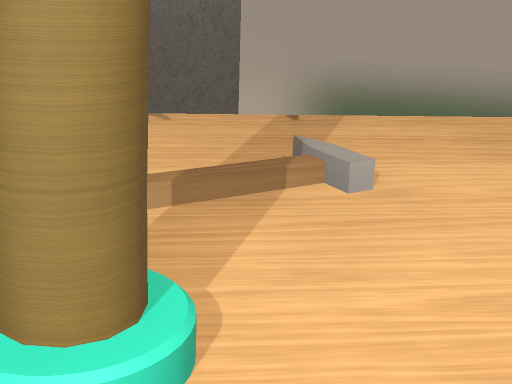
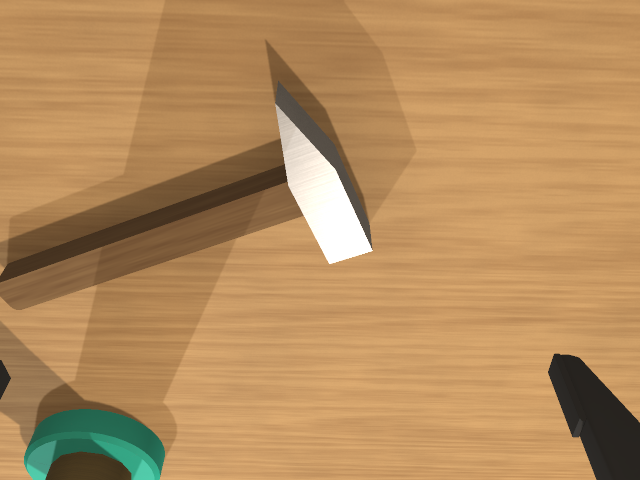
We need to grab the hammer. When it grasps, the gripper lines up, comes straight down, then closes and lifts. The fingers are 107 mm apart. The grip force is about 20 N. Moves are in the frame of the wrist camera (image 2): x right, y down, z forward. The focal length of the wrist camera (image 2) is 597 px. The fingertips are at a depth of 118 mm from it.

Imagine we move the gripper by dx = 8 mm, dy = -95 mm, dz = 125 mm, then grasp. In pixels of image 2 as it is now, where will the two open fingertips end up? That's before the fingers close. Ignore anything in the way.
(188, 68) and (451, 64)

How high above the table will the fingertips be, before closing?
5 mm

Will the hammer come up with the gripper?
No
